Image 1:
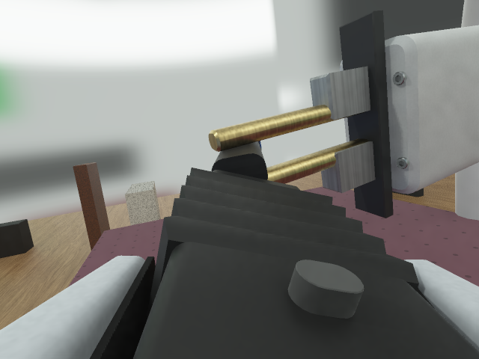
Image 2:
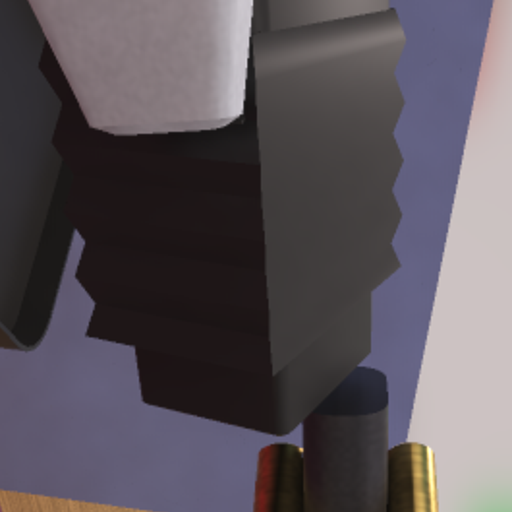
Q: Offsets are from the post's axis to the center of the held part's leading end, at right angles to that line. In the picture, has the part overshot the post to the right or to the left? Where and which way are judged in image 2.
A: It has overshot to the left.
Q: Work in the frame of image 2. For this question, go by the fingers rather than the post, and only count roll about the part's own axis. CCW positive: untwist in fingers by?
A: +13.1°
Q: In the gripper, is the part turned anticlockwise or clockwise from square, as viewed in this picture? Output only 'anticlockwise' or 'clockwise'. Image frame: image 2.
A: clockwise
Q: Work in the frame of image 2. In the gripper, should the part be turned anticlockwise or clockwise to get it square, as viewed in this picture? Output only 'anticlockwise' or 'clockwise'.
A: anticlockwise
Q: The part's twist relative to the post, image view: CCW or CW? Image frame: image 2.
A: CW
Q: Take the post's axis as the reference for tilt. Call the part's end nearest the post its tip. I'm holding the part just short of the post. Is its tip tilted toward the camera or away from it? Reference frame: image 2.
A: Away from the camera.
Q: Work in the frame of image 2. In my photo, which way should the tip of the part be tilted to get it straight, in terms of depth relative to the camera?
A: Toward the camera
